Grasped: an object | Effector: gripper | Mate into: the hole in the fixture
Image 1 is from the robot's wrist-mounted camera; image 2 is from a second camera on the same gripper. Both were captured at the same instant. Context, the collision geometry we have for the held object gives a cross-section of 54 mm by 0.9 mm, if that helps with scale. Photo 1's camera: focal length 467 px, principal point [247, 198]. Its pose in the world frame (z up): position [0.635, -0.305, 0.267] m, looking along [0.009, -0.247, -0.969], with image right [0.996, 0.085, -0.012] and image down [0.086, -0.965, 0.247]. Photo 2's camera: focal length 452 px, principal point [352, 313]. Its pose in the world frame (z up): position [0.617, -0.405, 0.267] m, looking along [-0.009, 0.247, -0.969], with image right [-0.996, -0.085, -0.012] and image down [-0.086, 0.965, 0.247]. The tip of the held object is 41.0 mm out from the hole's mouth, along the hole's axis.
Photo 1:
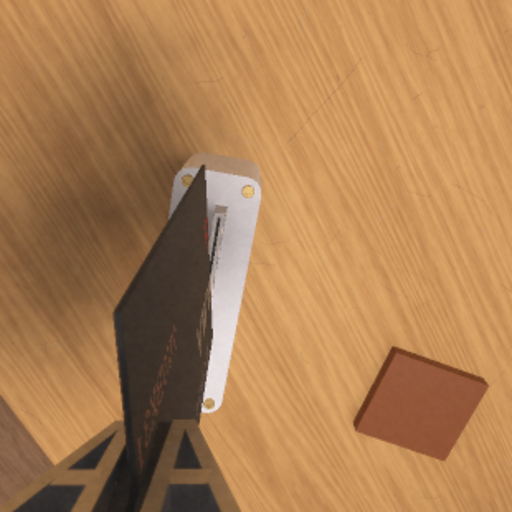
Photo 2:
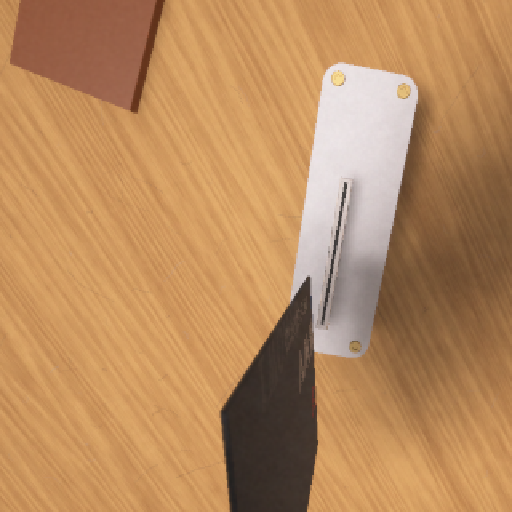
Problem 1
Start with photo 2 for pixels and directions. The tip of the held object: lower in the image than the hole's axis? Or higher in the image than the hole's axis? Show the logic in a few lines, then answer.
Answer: Leading end at [313, 363], hole at [333, 256]
Gap along the axis ≈ 41.0 mm
Pushed straight in, it lands at [323, 326]
Its miss has a component of 70.0 px down in the image
Scale that way ≈ 2.56 px/mm
Offset = 70.0 / 2.56 = 27.3 mm
Final answer: lower

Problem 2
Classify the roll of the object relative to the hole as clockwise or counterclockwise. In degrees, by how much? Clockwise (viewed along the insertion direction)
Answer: counterclockwise, 11°

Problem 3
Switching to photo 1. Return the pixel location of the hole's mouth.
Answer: [208, 282]

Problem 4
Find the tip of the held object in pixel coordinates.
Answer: [207, 254]

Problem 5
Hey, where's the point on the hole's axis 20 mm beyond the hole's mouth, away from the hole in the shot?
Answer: [202, 306]

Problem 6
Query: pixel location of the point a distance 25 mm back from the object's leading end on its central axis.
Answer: [198, 292]

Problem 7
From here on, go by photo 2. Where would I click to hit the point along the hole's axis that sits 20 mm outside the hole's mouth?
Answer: [330, 264]

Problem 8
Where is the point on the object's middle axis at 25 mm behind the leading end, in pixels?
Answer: [303, 399]

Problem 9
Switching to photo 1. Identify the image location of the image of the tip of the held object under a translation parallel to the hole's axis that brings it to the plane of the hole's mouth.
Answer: [218, 215]

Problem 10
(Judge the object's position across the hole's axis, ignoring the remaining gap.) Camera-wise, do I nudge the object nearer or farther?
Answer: farther

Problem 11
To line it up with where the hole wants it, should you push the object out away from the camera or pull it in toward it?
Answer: Push out
